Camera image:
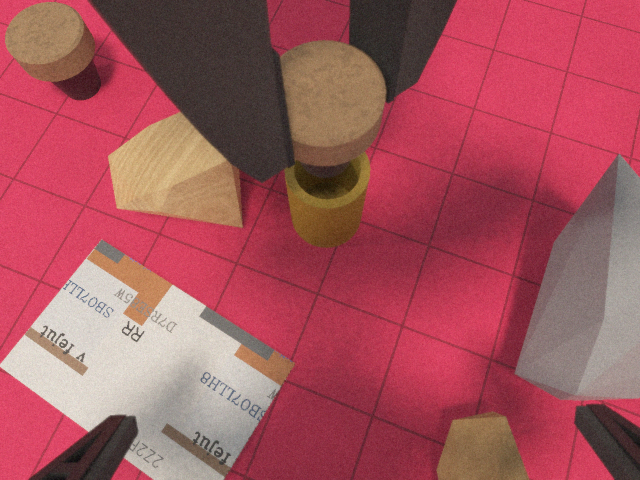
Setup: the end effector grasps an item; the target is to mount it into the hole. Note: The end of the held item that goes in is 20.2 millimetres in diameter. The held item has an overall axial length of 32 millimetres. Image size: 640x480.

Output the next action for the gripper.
Swing the item's upper end 2° away from the camera, pivoting on its bottom. Move the item 1 mm right and 1 mm away from the camera. Then slide it straight in.
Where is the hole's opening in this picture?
(327,168)
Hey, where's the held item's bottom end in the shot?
(325,153)
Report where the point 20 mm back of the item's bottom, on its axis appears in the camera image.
(324,116)
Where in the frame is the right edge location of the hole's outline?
(360,169)
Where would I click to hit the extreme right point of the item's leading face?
(351,153)
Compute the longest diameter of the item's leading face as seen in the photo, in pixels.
53
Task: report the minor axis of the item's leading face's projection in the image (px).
47
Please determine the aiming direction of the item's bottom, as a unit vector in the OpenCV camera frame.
[0.02, 0.30, 0.95]
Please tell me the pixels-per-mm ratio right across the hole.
3.2
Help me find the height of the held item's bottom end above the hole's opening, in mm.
11
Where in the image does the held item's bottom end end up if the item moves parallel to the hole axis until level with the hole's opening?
(325,171)
